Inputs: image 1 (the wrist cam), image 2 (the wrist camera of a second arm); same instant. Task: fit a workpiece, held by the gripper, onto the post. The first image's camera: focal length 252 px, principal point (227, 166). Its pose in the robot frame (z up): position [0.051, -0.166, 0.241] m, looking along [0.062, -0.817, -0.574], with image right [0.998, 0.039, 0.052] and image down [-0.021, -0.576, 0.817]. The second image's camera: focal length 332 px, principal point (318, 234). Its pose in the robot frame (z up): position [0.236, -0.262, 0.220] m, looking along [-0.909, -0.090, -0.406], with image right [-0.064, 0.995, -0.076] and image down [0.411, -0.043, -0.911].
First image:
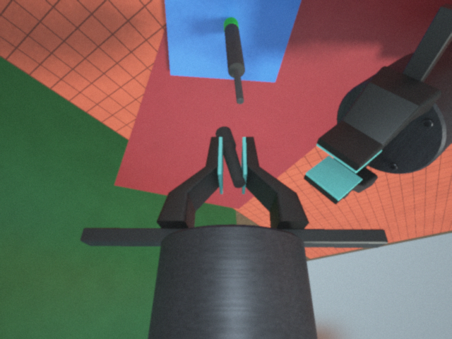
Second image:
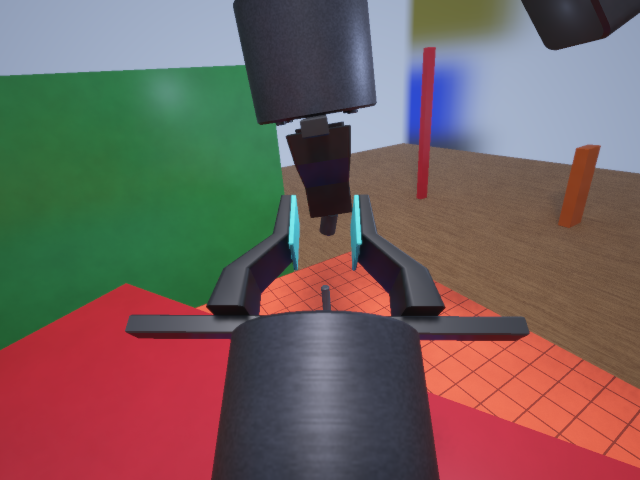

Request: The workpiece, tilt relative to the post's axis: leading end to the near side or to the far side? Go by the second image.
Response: Far side

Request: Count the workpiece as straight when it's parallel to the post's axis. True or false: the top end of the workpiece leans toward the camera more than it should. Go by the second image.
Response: True

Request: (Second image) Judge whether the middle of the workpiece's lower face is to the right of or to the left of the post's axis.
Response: Right

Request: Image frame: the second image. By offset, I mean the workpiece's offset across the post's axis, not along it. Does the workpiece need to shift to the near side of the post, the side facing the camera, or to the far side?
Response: near

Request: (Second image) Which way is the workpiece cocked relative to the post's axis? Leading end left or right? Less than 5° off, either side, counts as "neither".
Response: Left
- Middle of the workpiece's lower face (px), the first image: (223, 132)
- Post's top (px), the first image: (240, 101)
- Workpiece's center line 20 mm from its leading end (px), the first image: (230, 155)
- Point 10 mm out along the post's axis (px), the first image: (241, 112)
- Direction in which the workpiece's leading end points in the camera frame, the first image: [-0.20, -0.68, 0.71]
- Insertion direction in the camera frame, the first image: [-0.05, -0.82, 0.57]
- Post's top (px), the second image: (325, 286)
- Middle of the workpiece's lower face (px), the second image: (327, 231)
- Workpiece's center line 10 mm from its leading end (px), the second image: (329, 217)
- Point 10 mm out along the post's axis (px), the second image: (323, 271)
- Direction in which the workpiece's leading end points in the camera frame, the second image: [-0.12, 0.84, 0.54]
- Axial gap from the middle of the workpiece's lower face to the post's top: 30 mm
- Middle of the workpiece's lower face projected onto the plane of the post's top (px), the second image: (330, 275)
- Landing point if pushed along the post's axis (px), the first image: (221, 98)
